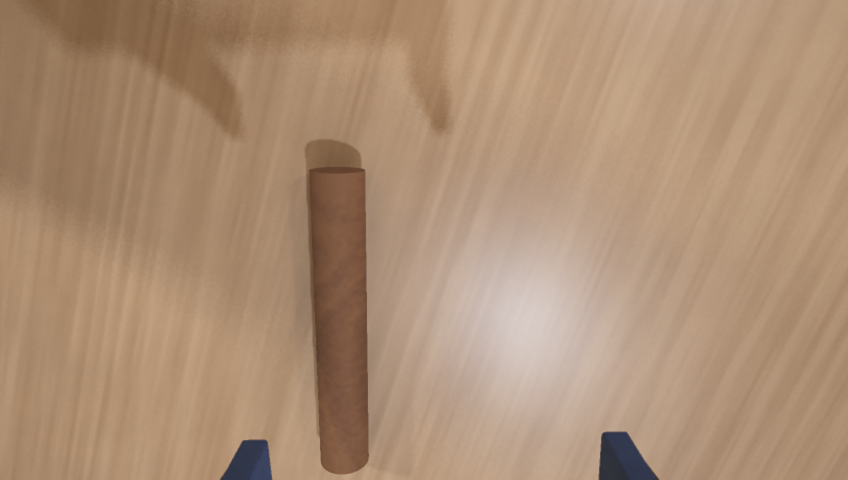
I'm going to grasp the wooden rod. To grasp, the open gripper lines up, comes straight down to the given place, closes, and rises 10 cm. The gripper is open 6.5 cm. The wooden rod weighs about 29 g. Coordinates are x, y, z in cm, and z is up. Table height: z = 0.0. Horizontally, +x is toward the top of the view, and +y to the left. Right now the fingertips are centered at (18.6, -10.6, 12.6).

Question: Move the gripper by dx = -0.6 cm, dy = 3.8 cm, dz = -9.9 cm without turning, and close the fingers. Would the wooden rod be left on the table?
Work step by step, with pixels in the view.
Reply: Open fingertips: (248, 310) and (416, 306)
Their height above the table: 2.7 cm
Way in: clear.
Between the pads: nothing. They close 0.5 cm short of it.
Answer: Yes

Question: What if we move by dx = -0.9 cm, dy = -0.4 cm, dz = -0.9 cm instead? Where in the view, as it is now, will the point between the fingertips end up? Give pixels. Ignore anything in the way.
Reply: (450, 476)
